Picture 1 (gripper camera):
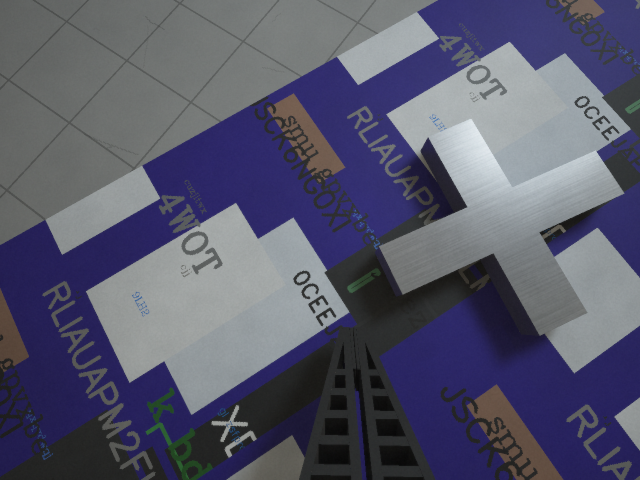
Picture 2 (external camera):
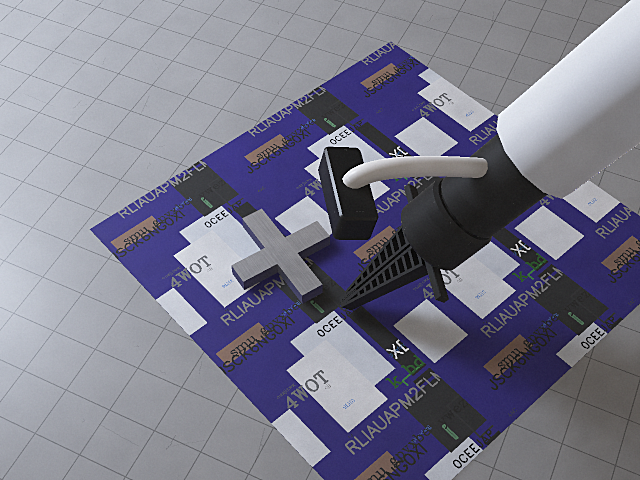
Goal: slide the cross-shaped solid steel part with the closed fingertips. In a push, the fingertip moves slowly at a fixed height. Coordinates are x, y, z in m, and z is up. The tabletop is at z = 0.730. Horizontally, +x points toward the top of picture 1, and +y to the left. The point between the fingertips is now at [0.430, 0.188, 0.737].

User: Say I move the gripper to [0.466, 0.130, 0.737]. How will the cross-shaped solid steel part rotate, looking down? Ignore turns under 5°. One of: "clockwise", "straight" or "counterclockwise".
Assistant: straight

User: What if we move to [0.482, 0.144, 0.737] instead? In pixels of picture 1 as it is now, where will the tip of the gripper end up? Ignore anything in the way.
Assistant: [455, 206]

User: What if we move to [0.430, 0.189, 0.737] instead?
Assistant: [348, 338]

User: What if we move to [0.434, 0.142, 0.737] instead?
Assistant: [471, 325]
